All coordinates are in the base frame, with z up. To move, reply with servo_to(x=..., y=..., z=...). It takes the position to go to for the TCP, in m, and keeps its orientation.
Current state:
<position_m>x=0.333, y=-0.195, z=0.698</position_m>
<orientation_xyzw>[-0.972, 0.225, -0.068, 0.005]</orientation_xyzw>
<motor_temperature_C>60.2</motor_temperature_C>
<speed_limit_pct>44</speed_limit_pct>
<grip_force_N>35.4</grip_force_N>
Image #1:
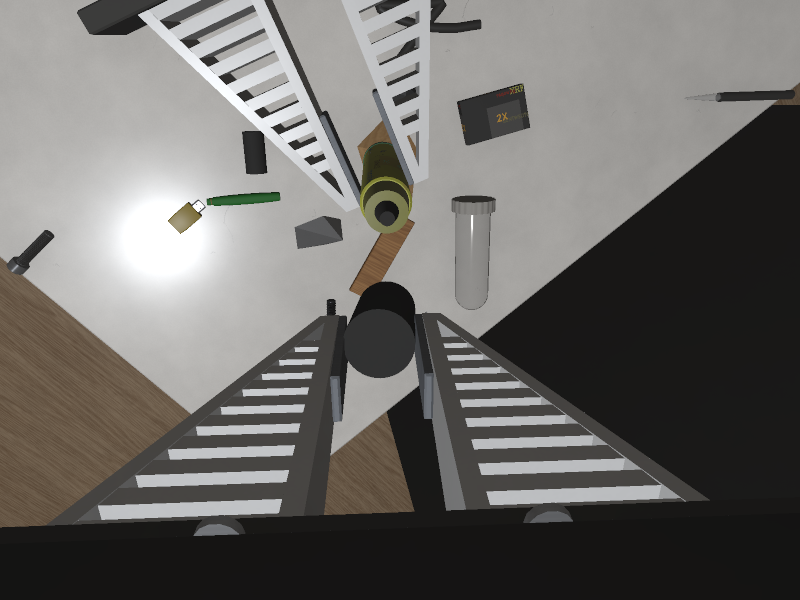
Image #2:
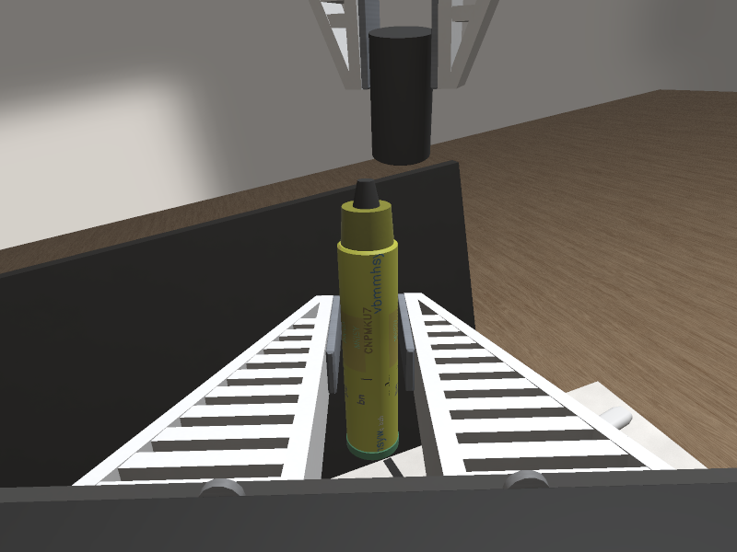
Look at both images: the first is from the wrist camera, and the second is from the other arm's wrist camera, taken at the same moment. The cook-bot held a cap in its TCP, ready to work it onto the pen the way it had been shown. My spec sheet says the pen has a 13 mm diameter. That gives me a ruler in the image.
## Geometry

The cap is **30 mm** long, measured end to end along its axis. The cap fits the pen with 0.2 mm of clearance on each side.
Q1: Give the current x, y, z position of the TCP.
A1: x=0.333, y=-0.195, z=0.698
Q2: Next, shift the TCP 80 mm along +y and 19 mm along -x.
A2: servo_to(x=0.314, y=-0.115, z=0.698)
